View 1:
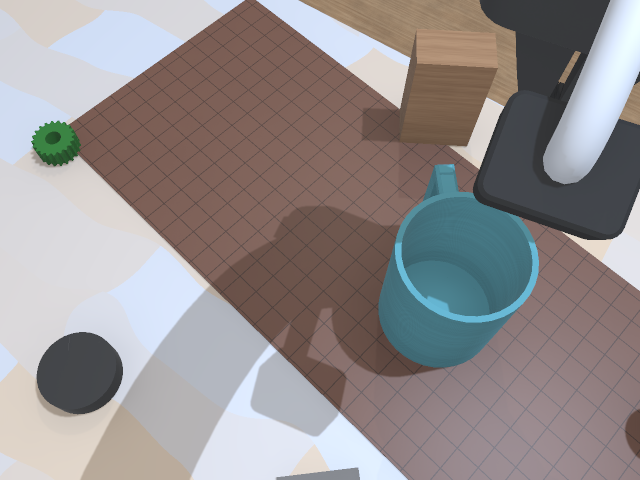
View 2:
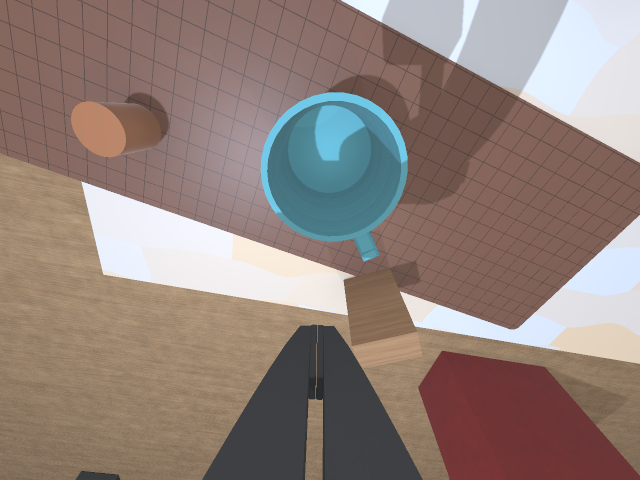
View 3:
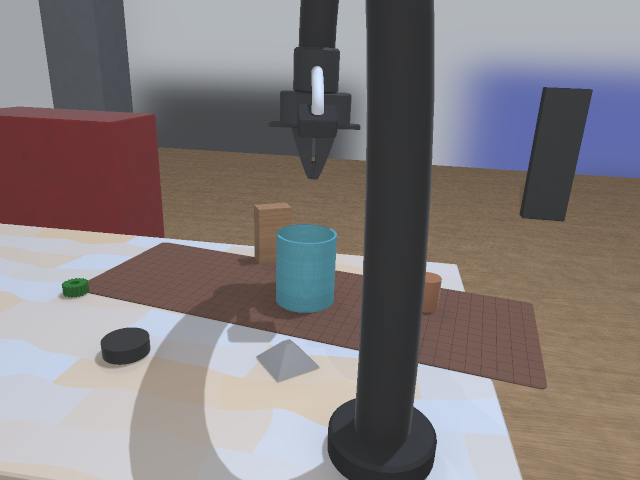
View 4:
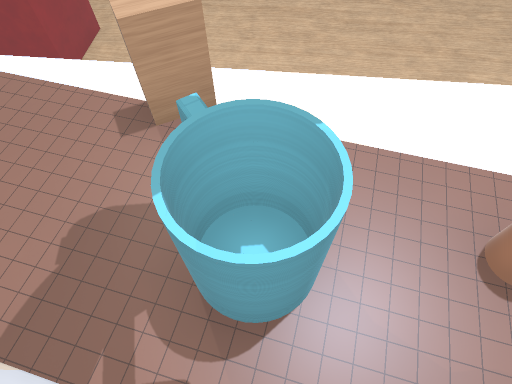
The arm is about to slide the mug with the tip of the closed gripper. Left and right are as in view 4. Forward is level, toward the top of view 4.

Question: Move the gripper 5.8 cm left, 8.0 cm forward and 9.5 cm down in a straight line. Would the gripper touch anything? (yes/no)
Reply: yes
